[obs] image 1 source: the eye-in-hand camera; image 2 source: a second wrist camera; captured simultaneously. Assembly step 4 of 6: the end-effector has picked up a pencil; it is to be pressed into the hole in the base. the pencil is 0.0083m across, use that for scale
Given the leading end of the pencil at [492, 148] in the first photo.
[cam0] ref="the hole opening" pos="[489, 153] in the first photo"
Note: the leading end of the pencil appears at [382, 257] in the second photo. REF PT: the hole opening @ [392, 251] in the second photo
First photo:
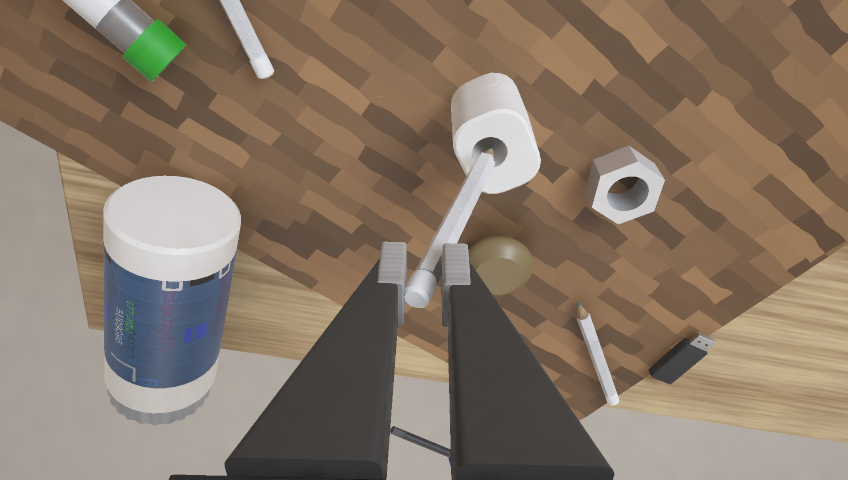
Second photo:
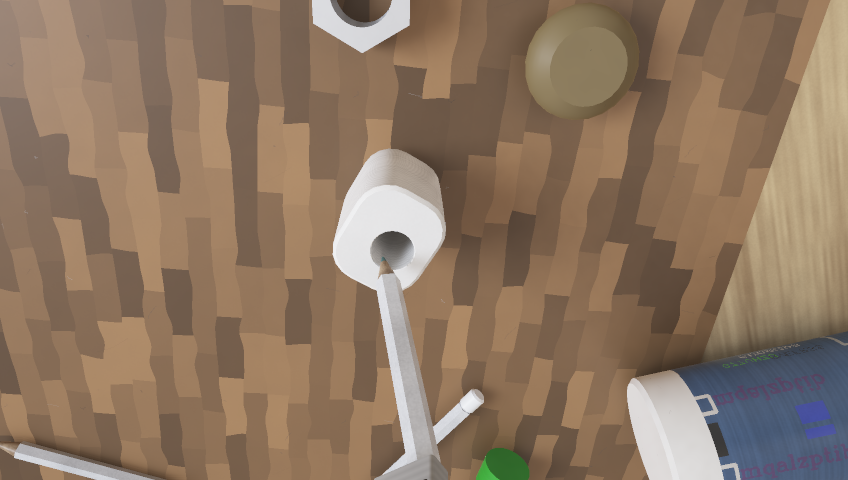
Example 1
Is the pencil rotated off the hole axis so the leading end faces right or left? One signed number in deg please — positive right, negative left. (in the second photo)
-10
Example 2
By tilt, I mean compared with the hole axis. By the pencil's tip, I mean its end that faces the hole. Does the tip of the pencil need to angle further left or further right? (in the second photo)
Further right
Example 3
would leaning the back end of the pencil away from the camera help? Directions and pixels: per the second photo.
no
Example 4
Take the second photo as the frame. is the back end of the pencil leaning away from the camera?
yes
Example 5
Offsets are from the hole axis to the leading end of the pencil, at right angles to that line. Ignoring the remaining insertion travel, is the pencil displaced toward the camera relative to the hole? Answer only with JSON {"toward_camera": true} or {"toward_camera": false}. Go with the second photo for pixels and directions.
{"toward_camera": false}
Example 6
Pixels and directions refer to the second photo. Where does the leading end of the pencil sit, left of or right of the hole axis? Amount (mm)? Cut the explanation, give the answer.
left, 3.2 mm
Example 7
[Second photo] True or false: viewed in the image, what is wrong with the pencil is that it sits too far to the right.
False
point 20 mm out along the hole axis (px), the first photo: [493, 176]
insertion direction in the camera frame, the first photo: [0.02, -0.59, 0.80]
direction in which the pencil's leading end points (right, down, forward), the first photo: [0.32, -0.56, 0.76]
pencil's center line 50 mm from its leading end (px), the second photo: [406, 375]
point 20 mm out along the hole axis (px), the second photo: [391, 279]
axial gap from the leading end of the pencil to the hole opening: 2.0 mm
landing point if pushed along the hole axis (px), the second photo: [383, 254]
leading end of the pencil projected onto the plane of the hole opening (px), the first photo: [491, 146]
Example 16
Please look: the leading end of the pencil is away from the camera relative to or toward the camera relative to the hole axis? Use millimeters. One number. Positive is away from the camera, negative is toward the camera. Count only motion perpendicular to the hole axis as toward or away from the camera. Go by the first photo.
-3.3
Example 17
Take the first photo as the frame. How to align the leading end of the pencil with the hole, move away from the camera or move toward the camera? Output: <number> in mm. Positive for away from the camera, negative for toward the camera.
3.3
